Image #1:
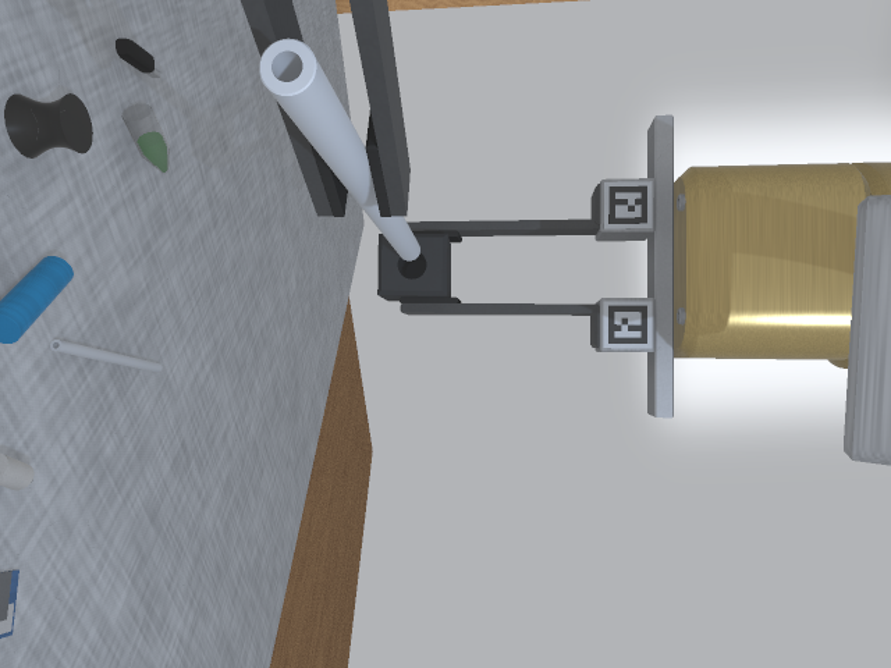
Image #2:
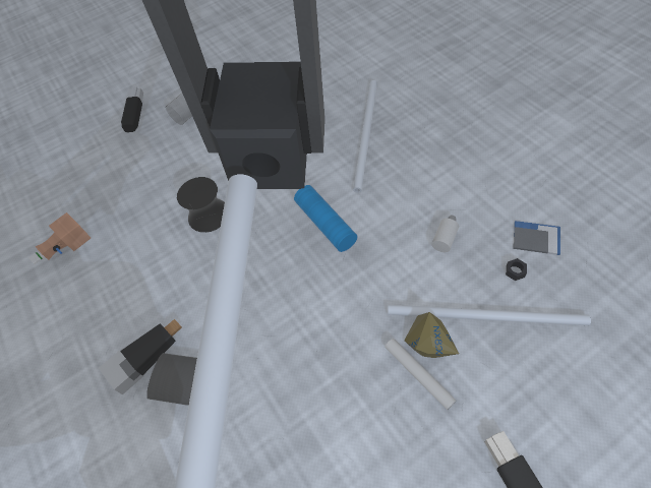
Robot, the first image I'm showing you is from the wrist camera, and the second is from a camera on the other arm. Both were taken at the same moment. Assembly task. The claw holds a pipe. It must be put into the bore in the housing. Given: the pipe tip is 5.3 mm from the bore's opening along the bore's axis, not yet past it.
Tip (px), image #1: (409, 250)
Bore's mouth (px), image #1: (412, 264)
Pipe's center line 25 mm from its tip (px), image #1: (399, 235)
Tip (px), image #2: (243, 183)
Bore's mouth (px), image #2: (261, 165)
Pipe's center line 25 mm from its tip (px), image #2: (228, 275)
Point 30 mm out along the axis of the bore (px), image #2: (246, 273)
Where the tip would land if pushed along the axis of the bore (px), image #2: (245, 166)
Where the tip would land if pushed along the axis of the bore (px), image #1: (411, 252)

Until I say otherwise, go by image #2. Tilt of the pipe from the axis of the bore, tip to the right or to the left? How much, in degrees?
0 deg

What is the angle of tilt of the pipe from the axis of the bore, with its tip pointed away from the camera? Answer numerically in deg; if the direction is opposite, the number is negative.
0

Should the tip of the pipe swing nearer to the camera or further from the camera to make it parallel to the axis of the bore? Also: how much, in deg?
0 deg

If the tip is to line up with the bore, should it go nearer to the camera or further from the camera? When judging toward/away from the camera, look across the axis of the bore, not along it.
Nearer

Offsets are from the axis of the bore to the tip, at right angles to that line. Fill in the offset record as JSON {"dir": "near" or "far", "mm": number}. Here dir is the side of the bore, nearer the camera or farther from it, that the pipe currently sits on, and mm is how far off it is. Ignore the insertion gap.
{"dir": "far", "mm": 1}
